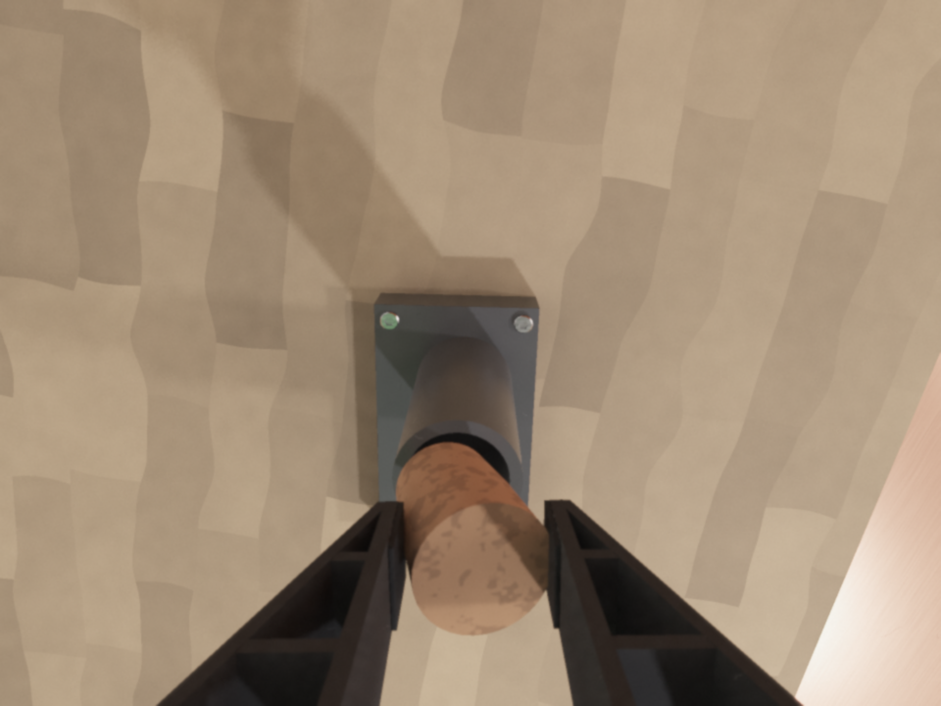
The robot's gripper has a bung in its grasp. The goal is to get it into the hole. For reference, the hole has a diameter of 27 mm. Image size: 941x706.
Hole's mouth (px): (457, 480)
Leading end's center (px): (444, 488)
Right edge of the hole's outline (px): (509, 484)
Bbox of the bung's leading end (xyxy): [396, 442, 490, 531]
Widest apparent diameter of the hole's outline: 105 px
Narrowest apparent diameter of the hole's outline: 92 px
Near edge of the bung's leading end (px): (446, 442)
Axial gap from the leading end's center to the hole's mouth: 10.1 mm
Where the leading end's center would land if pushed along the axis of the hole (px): (446, 467)
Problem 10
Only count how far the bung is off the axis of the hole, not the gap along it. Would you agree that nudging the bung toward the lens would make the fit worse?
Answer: Yes
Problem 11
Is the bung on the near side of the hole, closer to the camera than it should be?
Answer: Yes
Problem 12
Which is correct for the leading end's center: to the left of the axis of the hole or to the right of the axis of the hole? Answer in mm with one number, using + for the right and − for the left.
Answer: -3.2
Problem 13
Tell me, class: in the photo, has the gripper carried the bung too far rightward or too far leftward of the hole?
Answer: It has carried it too far leftward.
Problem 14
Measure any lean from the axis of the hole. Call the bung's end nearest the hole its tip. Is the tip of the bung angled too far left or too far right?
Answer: Too far left
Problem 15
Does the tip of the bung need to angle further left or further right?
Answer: Further right
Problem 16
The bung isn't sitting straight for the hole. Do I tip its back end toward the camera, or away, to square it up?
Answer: Away
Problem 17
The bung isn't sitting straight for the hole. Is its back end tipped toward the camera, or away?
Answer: Toward
